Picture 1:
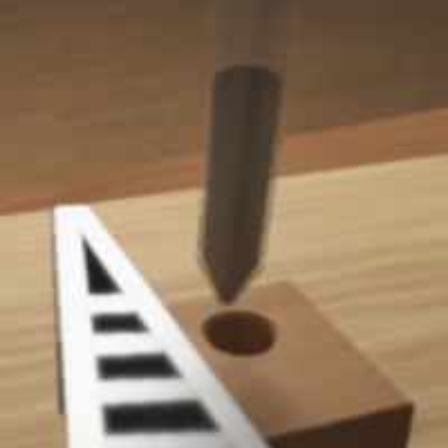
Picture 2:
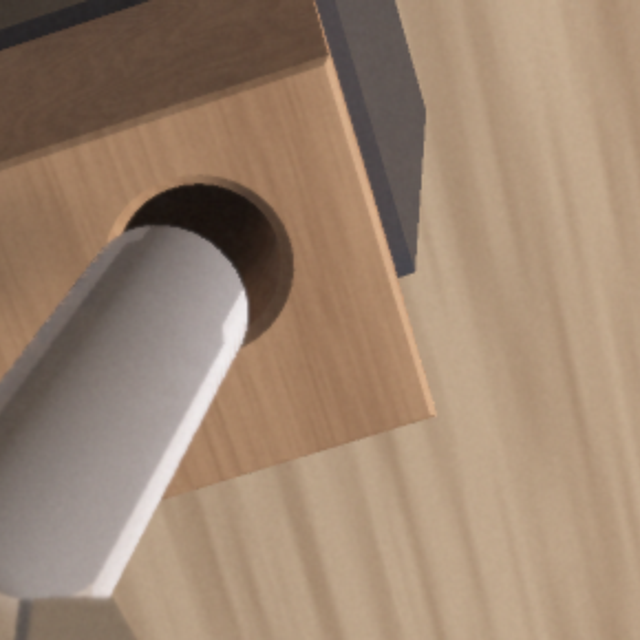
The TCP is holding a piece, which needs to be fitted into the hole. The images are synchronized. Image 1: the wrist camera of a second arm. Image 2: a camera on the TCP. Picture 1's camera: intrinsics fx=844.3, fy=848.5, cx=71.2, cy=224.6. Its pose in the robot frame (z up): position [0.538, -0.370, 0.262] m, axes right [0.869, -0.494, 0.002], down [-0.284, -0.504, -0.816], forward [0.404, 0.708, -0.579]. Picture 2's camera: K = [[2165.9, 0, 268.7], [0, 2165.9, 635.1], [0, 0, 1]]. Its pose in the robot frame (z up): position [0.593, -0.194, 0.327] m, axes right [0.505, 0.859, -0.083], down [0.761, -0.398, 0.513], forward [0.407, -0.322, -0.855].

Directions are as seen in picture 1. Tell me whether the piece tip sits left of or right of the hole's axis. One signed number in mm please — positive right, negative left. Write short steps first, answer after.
Leading end at (226, 301), hole at (240, 332)
Gap along the axis ≈ 9.5 mm
Pushed straight in, it lands at (224, 334)
Its miss has a component of 16.4 px left
Scale that way ≈ 4.14 px/mm
Offset = 16.4 / 4.14 = 4.0 mm
Answer: -4.0

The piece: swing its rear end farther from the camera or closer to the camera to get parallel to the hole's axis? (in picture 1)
farther

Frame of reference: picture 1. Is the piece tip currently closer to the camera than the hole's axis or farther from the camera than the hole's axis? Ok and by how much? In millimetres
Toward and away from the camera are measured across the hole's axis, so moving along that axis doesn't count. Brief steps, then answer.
Picture 1: leading end at (226, 301), hole at (240, 332)
Picture 2: leading end at (194, 260), hole at (198, 268)
Let g be the gap along the axis, d the offset away from picture 1's camera, and s the offset to the right in picture 1
s ≈ -3.9 mm
In picture 1 it looks 7.0 mm out along the axis: 0.82 g + 0.57 d + 0.01 s = 7.0
In picture 2 it looks -0.4 mm across the axis (right is positive): 0.98 d - 0.22 s = -0.4
Solving: g = 9.5 mm, d = -1.3 mm
Answer: 1.3 mm closer

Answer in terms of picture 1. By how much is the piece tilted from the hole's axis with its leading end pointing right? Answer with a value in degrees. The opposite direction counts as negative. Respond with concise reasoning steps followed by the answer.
Leading end at (226, 301)
50 mm back along its center line: (243, 126)
If it were straight, that would be at (237, 103)
The difference has a component of 7.4 px right
At about 4.91 px/mm, that's 7.4 / 4.91 = 1.5 mm
Its rear end leans asin(1.5 / 50) = 2° that way, so its leading end points left
Answer: -2
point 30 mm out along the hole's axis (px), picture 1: (248, 224)
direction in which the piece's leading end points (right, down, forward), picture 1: [0.05, 0.76, 0.65]
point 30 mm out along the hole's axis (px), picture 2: (204, 379)
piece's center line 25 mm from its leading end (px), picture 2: (137, 350)
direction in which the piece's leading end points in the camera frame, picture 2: [0.17, -0.46, 0.87]
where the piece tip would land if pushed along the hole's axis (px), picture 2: (193, 229)
